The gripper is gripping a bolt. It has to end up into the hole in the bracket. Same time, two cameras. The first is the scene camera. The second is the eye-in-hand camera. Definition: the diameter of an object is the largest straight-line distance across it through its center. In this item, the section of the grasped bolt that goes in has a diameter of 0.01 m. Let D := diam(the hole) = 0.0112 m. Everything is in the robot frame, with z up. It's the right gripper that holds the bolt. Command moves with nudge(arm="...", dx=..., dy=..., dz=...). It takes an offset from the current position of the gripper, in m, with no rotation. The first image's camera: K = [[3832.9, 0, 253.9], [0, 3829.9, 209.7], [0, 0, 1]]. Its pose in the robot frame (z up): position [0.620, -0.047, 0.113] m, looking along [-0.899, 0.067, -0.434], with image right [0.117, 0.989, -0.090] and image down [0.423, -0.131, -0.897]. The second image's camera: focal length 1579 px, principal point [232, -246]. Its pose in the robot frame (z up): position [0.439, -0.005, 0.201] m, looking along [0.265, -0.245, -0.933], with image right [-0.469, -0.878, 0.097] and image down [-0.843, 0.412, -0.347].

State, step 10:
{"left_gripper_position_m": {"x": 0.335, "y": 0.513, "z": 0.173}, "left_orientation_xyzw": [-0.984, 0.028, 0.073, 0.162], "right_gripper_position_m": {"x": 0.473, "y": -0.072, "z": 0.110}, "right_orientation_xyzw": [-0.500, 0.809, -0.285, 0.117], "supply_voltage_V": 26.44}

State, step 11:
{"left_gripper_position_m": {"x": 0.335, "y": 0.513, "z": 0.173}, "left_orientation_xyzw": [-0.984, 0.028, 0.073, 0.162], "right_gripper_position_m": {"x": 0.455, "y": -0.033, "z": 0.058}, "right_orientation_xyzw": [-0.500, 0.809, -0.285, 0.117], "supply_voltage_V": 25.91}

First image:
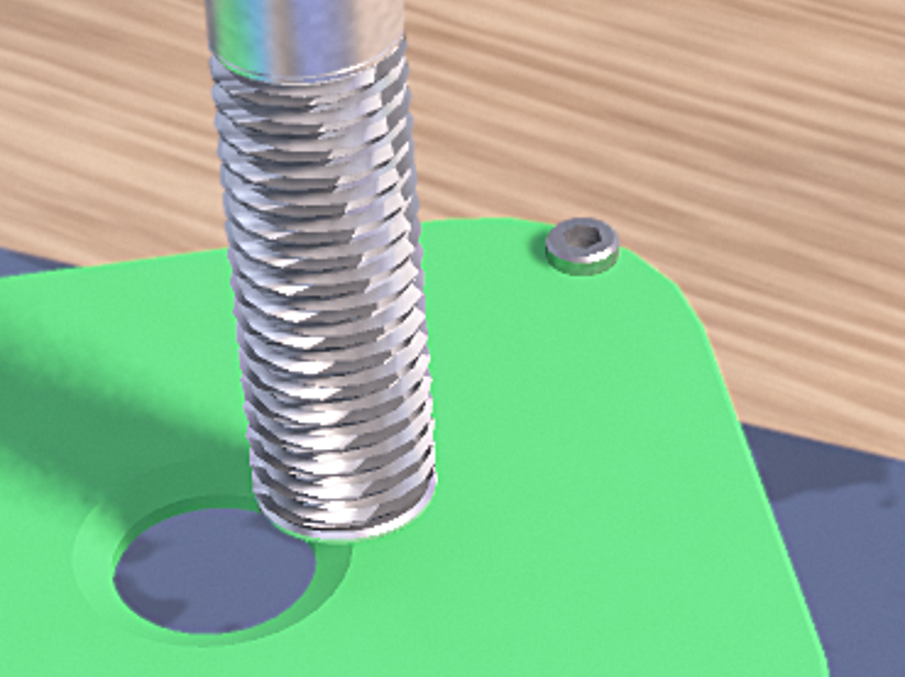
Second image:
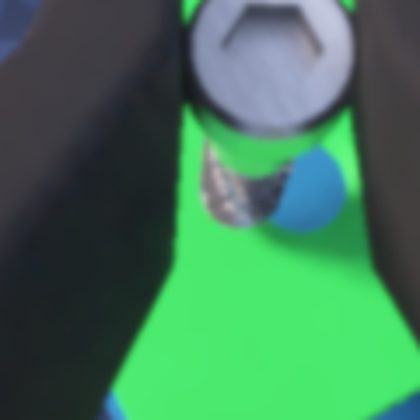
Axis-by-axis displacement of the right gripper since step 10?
{"x": -0.018, "y": 0.039, "z": -0.052}
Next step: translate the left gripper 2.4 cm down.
nudge(arm="left", dx=0.000, dy=0.000, dz=-0.024)
